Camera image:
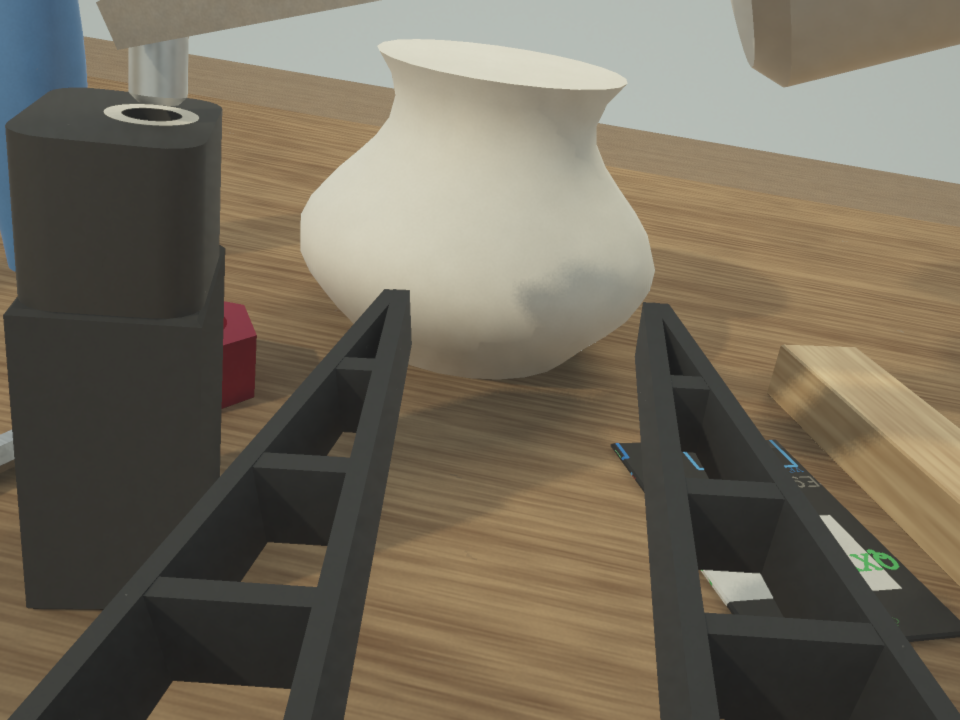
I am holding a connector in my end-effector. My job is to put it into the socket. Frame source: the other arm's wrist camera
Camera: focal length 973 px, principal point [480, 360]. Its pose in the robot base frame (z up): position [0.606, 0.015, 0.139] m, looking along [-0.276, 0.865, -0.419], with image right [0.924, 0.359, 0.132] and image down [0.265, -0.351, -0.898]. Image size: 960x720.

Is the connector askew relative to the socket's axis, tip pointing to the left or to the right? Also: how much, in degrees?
1° left
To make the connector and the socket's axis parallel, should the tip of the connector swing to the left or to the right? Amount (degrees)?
1° right
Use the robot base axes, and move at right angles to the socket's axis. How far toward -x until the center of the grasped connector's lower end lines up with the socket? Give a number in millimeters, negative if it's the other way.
2
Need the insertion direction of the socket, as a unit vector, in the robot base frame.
[0.00, 0.00, -1.00]
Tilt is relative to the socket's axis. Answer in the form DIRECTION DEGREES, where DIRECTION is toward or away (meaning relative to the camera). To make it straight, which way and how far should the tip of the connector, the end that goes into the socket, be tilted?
away 6
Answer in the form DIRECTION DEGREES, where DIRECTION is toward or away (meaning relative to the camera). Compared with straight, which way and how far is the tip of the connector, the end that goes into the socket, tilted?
toward 6
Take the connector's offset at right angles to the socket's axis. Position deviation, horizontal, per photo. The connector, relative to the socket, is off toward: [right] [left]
Right
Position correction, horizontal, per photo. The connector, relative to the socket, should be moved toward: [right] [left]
Left
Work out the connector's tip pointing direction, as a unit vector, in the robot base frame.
[0.05, -0.09, -0.99]
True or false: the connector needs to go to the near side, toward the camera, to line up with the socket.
False
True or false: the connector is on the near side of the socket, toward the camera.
True
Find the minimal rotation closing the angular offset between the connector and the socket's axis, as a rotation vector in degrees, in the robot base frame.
[5, 3, 0]
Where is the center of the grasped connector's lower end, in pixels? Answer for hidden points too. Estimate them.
[158, 103]
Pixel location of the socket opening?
[152, 114]
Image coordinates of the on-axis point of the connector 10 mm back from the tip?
[158, 46]
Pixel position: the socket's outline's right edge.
[182, 116]
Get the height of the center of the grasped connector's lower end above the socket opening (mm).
3
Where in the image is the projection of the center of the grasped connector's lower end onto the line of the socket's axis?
[151, 100]
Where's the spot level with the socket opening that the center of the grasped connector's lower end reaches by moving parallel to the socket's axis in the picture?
[158, 116]
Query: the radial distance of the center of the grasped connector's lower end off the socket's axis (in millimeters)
2
